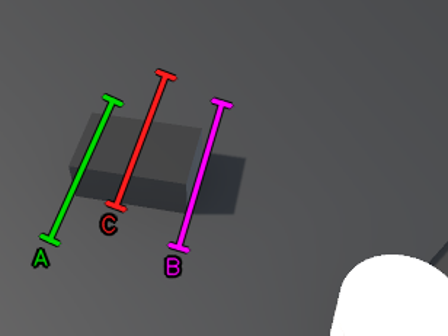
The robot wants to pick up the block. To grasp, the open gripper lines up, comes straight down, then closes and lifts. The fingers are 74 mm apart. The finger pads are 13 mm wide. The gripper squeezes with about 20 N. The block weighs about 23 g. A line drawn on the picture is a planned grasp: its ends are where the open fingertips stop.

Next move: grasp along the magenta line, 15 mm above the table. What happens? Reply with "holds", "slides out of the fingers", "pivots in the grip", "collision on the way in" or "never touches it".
holds
